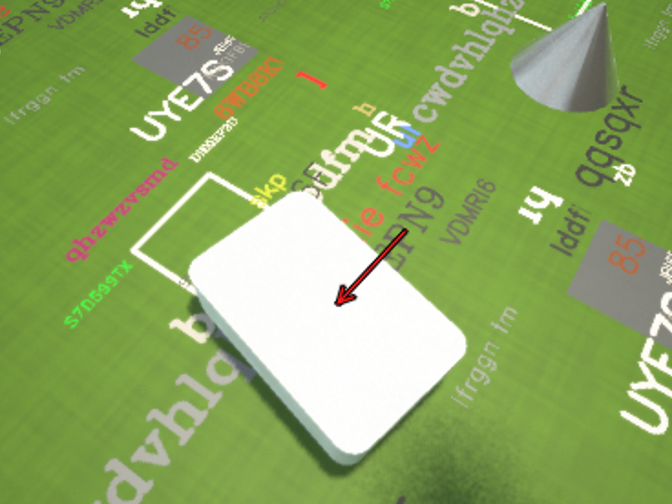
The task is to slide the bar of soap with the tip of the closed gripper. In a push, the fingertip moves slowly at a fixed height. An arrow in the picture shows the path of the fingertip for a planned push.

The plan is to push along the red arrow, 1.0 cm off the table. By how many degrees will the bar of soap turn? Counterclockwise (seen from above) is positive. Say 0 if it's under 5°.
0
